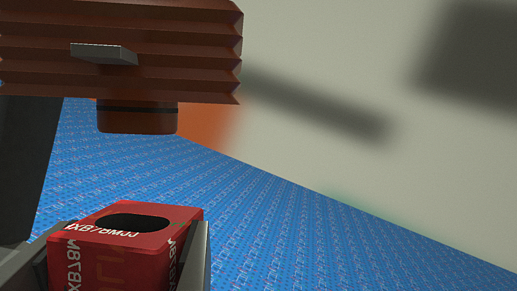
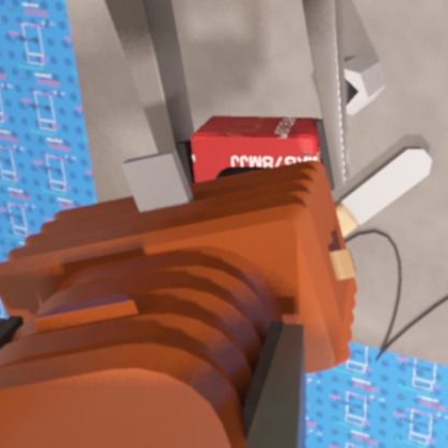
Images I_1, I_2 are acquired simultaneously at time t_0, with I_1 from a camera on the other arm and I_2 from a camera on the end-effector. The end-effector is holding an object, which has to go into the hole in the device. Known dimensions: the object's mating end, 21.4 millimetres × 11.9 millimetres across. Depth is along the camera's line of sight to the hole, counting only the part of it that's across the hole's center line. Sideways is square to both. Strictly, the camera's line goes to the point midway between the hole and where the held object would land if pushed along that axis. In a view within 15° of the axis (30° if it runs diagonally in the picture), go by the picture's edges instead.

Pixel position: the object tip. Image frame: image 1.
(138, 132)

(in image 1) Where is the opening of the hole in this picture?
(132, 222)

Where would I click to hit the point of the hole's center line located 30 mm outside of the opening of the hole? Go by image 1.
(132, 118)

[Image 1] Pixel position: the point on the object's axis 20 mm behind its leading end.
(138, 58)

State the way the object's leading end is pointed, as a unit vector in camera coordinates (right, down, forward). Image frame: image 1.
[-0.04, 0.99, 0.13]

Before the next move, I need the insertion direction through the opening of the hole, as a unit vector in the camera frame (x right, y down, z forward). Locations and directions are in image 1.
[-0.04, 0.99, 0.13]

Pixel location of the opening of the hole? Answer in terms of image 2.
(255, 188)

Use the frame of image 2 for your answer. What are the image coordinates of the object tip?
(220, 235)

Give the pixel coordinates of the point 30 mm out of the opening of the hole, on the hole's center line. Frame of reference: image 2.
(224, 243)

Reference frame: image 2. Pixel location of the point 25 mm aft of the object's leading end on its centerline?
(182, 300)

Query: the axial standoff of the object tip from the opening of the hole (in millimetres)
26

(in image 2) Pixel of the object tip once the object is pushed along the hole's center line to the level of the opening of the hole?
(247, 188)

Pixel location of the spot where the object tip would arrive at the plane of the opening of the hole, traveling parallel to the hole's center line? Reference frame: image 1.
(139, 222)

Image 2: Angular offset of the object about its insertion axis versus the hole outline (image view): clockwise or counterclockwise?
counterclockwise

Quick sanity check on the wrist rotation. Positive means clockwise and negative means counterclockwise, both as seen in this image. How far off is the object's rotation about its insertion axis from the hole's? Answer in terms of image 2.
-13.4°

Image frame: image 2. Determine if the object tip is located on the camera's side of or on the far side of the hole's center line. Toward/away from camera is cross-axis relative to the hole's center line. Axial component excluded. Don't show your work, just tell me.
Far side

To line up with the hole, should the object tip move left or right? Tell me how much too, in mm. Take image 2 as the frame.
2 mm right

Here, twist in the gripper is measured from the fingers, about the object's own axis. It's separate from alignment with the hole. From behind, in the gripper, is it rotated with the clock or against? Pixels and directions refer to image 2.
against

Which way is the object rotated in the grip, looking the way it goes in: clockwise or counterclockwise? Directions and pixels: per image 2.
counterclockwise

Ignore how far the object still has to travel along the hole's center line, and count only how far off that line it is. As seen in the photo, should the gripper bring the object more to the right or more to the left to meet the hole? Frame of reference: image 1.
It should bring it more to the left.

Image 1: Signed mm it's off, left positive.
-2 mm
